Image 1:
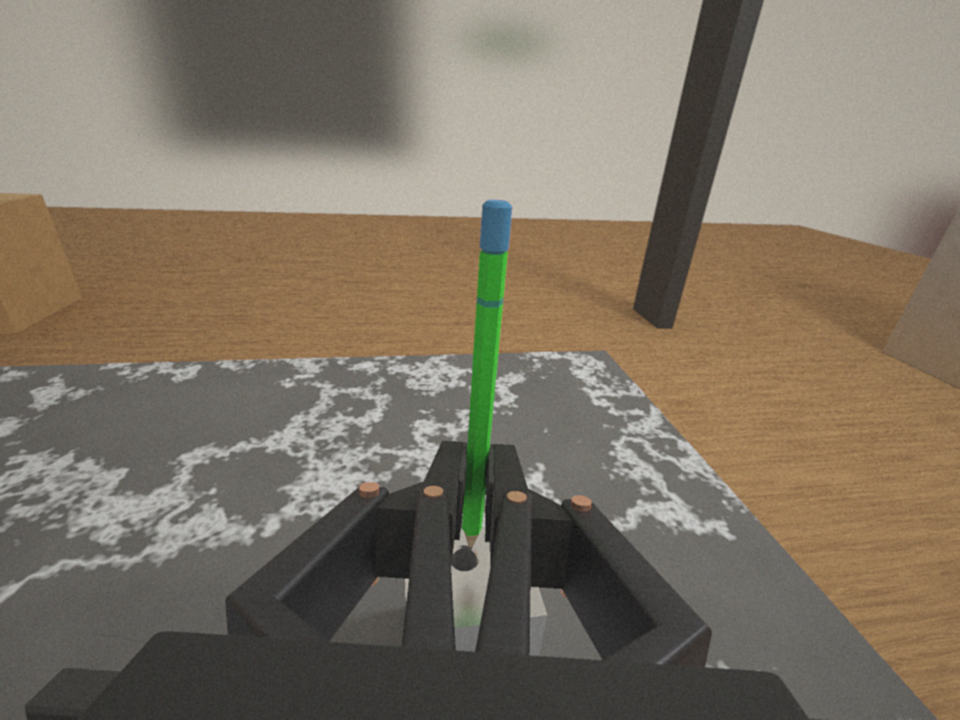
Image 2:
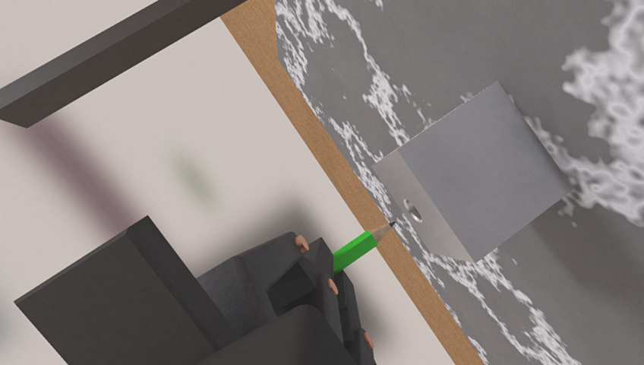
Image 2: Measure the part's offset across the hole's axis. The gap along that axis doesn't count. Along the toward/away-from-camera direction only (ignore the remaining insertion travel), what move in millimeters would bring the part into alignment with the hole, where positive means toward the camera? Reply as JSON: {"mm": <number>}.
{"mm": -4.6}
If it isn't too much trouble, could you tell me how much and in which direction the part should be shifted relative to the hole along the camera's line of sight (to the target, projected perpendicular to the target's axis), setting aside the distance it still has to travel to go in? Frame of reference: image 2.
4.6 mm away from the camera
